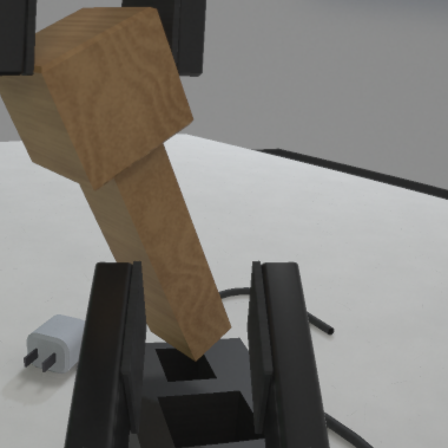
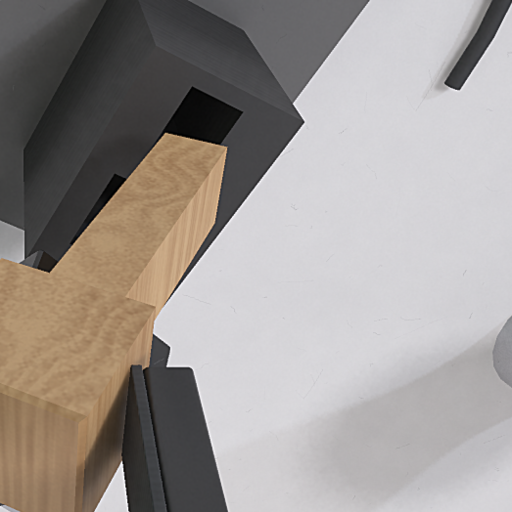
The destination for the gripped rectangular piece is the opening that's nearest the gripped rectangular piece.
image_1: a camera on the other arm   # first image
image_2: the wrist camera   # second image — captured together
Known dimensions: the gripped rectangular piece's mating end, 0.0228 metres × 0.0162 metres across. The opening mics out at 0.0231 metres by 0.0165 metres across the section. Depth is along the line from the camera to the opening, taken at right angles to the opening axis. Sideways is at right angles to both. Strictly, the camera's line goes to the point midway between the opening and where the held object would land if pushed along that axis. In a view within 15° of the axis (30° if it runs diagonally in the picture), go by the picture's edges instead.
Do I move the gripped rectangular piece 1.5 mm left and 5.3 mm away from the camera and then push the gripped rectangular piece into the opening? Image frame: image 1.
Not yet. Swing the gripped rectangular piece's rear end 19° right and 21° away from the camera, pivoting on its tip. Turn it 27° clockwise, as seen from its rear end. Then make that move, and slide it straight in.
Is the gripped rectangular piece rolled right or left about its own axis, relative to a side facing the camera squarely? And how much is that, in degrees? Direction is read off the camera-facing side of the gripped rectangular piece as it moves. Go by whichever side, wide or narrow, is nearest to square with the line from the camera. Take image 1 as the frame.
26° right
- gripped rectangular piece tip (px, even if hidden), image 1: (191, 332)
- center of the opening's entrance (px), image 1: (184, 363)
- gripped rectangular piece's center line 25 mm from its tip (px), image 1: (167, 276)
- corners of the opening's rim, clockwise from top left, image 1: (154, 348), (200, 346), (217, 378), (167, 382)
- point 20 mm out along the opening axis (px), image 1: (188, 310)
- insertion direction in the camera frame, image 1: [-0.06, 0.97, 0.23]
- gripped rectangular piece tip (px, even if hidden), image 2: (192, 176)
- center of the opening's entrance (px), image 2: (193, 134)
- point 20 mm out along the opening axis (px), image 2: (207, 169)
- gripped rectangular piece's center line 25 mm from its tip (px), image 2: (158, 224)
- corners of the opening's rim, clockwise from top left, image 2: (192, 86), (243, 112), (195, 179), (145, 156)
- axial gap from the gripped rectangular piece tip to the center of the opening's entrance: 14.6 mm
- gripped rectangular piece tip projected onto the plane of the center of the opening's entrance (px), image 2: (182, 151)
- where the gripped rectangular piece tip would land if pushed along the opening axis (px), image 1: (188, 371)
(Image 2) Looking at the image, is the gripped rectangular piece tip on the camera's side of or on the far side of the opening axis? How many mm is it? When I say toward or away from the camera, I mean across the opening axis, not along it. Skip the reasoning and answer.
3.5 mm to the far side
